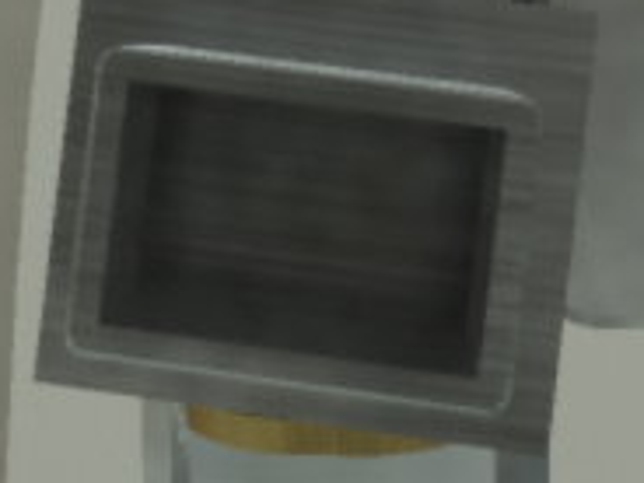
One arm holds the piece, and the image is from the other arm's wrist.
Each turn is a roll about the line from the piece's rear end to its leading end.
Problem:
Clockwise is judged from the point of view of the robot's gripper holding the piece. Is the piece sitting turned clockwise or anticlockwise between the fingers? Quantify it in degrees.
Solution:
anticlockwise, 8 degrees
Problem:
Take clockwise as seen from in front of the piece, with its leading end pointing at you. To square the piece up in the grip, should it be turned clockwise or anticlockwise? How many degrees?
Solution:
anticlockwise, 8 degrees
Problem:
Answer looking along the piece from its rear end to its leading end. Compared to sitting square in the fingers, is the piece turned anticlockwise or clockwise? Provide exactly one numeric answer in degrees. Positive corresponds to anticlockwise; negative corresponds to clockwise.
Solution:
8
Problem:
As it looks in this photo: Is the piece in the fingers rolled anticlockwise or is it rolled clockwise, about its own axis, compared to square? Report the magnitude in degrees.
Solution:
clockwise, 8 degrees
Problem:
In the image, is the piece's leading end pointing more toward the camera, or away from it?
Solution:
toward
